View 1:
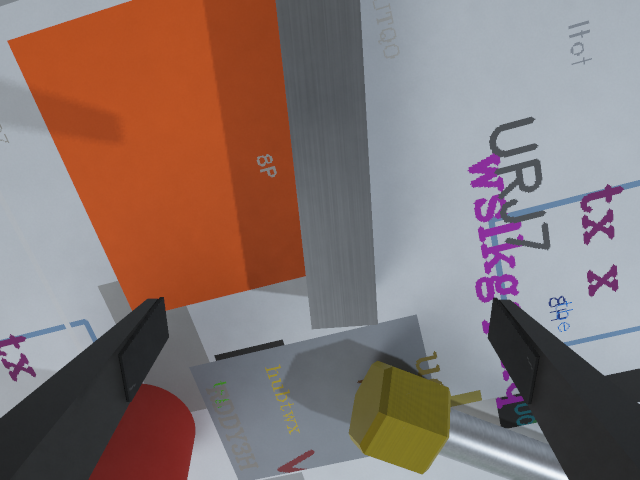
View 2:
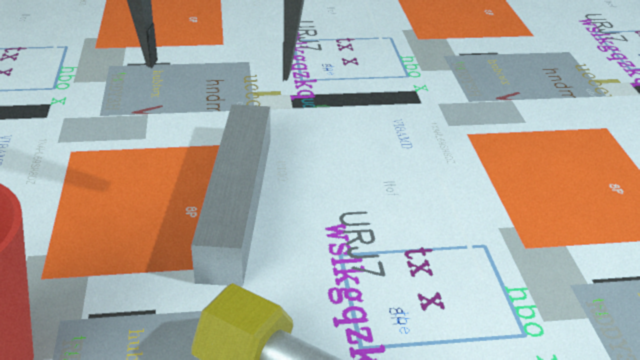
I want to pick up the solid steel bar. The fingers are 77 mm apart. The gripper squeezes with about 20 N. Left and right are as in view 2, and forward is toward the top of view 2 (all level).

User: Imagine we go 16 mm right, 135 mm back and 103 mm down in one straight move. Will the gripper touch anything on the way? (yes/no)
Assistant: yes
